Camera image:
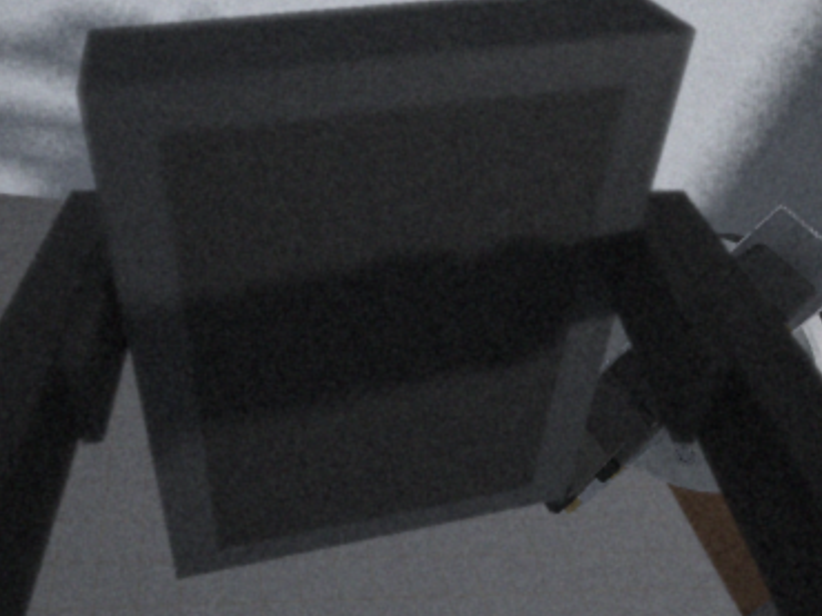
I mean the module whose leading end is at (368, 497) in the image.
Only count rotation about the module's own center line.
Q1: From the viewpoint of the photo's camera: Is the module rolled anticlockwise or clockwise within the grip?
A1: Anticlockwise

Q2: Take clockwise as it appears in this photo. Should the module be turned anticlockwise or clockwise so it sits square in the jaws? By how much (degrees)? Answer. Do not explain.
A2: Clockwise, 11 deg

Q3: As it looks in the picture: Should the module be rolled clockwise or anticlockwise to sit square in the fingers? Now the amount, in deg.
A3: Clockwise, 11 deg

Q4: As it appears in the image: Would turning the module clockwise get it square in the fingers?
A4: Yes
